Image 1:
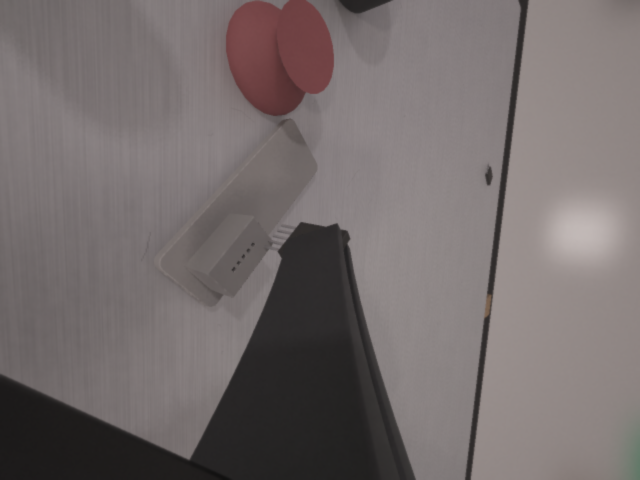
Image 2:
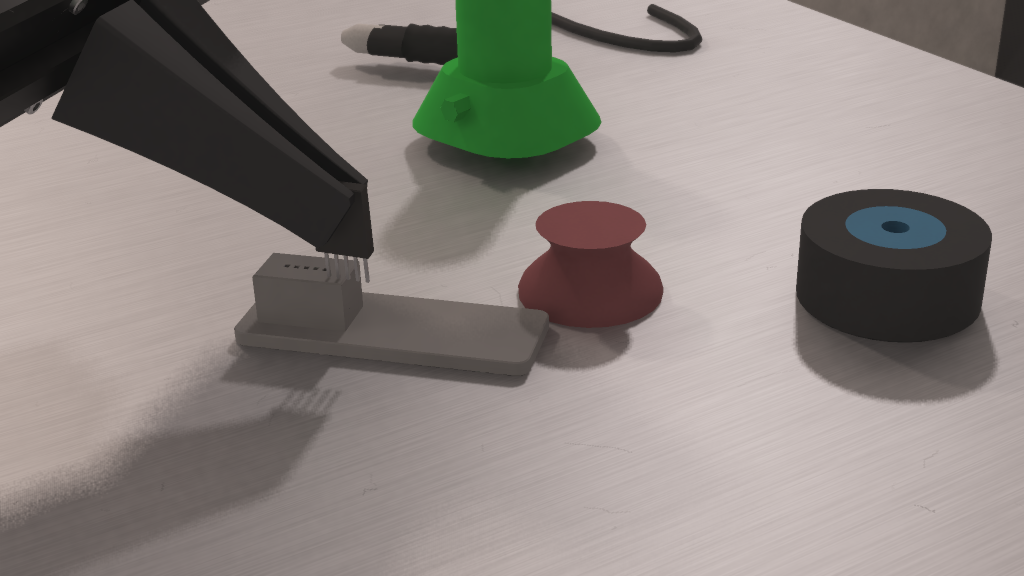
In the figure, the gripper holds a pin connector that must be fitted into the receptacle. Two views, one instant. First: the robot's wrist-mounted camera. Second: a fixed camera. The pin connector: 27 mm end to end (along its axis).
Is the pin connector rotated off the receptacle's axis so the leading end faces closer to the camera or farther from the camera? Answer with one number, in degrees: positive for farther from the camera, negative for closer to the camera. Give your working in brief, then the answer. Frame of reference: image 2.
If it were straight, the pin connector would be seen about 62° from end-on
It's seen about 57° from end-on
Its rear end leans 62 - 57 = 5° closer to the camera, so its leading end points farther from the camera
Answer: 5

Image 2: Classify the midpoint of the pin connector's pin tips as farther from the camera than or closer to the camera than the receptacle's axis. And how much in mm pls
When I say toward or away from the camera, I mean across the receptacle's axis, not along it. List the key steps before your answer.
Image 2: leading end at (348, 278), receptacle at (306, 267)
Image 1: leading end at (273, 235), receptacle at (243, 256)
Let g be the gap along the axis, d the offset away from image 2's camera, and s the offset to the right in image 2
s ≈ 10.0 mm
In image 2 it looks -3.8 mm out along the axis: 0.89 g + 0.45 d - 0.01 s = -3.8
In image 1 it looks 7.6 mm out along the axis: 0.61 g - 0.79 d + 0.06 s = 7.6
Solving: g = 0.2 mm, d = -8.7 mm
Answer: 8.7 mm closer

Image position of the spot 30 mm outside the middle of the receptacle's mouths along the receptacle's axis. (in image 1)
(315, 274)

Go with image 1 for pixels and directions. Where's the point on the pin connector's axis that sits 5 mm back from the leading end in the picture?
(284, 238)

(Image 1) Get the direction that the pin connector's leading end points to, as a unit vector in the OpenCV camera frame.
[-0.81, -0.18, 0.56]

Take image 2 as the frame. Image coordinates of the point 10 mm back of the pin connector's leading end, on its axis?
(344, 244)

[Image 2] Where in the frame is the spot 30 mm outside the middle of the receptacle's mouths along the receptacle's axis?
(294, 155)

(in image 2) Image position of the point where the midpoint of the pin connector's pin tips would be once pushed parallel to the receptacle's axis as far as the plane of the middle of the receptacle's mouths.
(348, 280)

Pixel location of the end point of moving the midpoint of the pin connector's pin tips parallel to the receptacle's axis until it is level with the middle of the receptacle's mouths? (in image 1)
(272, 235)

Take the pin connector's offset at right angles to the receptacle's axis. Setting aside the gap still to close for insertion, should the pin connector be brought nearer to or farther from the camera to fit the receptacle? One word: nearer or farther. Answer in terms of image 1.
nearer
